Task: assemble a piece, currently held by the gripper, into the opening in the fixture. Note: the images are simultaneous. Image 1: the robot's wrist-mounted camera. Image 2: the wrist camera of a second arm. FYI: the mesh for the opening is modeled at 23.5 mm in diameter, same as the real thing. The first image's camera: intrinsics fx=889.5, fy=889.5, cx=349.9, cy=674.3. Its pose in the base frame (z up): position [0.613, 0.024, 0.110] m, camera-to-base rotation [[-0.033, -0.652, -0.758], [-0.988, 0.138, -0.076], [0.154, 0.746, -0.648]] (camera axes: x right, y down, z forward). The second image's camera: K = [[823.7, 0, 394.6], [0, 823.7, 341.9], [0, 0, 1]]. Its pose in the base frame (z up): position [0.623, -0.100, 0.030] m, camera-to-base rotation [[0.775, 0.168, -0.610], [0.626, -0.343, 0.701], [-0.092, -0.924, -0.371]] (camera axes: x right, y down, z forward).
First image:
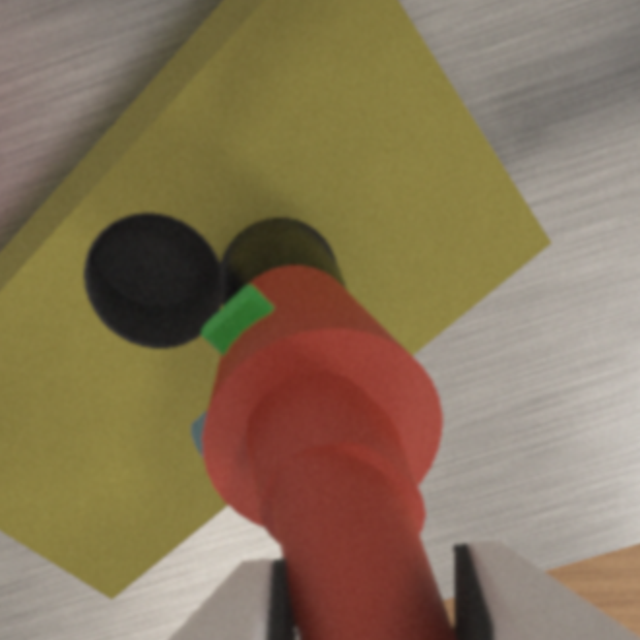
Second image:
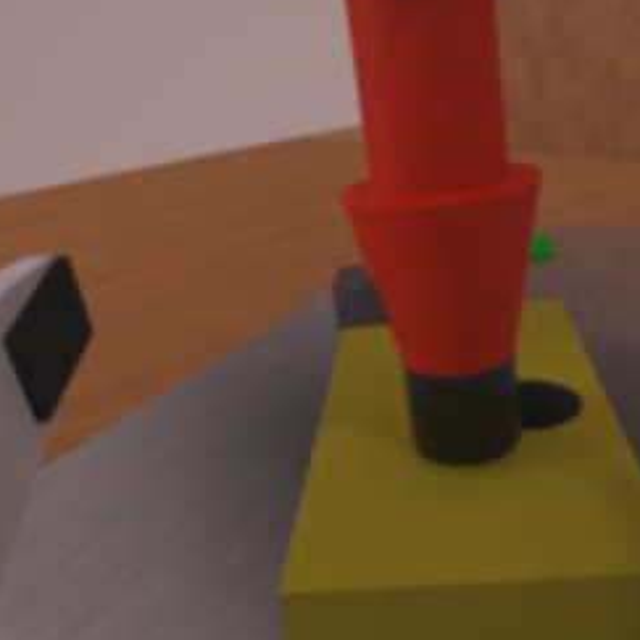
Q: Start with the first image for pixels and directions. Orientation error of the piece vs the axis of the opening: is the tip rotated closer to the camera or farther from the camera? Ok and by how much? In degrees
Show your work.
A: If it were straight, the piece would be seen about 25° from end-on
It's seen about 27° from end-on
Its back end leans 27 - 25 = 2° farther from the camera, so its tip points closer to the camera
Final answer: closer, 2 degrees
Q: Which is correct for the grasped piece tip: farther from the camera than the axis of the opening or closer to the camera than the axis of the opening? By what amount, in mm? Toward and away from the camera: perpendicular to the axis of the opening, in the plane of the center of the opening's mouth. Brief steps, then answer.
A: The first image: tip at (278, 276), opening at (155, 284)
The second image: tip at (467, 438), opening at (524, 403)
Let g be the gap along the axis, d the offset away from the first image's camera, and s the offset to the right in the first image
s ≈ 21.9 mm
In the first image it looks -2.6 mm out along the axis: 0.42 g + 0.9 d - 0.13 s = -2.6
In the second image it looks -6.5 mm out along the axis: 0.89 g + 0.24 d - 0.38 s = -6.5
Solving: g = 2.3 mm, d = -0.8 mm
Final answer: closer, 0.8 mm
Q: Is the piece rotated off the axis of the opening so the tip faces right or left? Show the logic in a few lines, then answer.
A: Tip at (278, 276)
50 mm back along its center line: (324, 441)
If it were straight, that would be at (313, 436)
The difference has a component of 10.5 px right
At about 6.95 px/mm, that's 10.5 / 6.95 = 1.5 mm
Its back end leans asin(1.5 / 50) = 2° that way, so its tip points left
Final answer: left
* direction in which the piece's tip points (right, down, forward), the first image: [-0.18, -0.76, 0.63]
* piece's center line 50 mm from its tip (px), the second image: (439, 185)
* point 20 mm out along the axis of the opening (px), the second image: (521, 316)
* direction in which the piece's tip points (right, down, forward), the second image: [0.13, 0.92, 0.38]
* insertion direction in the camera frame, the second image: [0.09, 0.92, 0.37]
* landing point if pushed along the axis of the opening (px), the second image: (467, 448)
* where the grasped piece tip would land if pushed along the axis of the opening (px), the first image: (276, 271)
